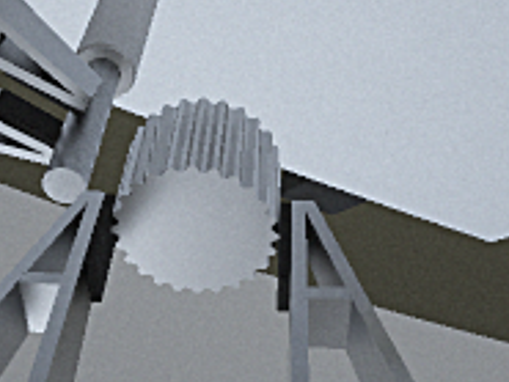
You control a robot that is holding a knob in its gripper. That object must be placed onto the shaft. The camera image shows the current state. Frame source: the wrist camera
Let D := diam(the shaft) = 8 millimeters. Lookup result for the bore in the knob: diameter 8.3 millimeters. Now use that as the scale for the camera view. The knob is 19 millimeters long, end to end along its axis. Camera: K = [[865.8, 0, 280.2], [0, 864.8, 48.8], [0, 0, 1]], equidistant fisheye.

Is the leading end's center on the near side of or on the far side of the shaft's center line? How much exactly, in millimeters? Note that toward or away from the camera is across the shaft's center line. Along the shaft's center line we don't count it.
near side, 13.2 mm
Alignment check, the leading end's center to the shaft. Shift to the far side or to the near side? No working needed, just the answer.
far side
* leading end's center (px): [204, 161]
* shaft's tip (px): [64, 186]
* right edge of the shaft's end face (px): [85, 191]
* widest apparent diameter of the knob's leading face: 139 px
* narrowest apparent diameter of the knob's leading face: 111 px
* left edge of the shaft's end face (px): [42, 180]
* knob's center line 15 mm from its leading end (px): [196, 218]
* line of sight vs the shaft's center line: 39.5 degrees
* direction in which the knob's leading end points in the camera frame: [0.01, -0.48, 0.88]
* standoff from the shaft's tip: 0.9 mm
